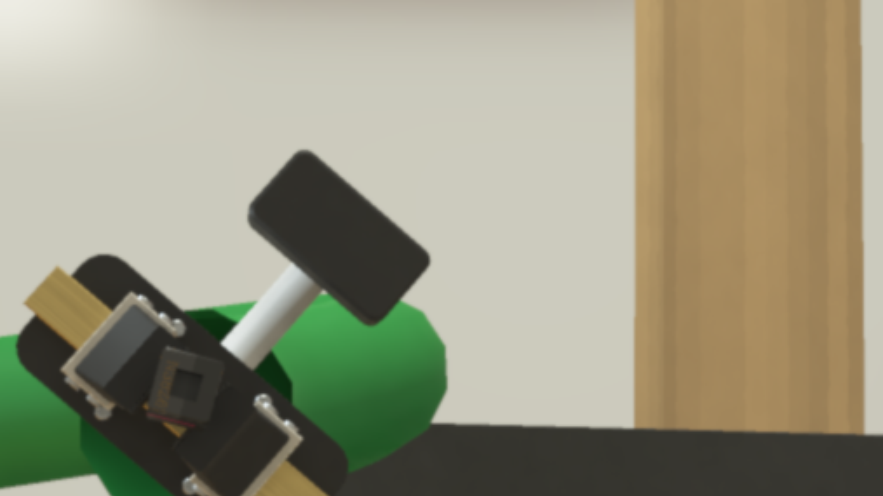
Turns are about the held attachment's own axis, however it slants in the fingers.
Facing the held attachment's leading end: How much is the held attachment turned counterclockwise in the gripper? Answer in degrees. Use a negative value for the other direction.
26
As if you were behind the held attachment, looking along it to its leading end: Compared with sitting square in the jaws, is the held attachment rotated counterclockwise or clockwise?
clockwise
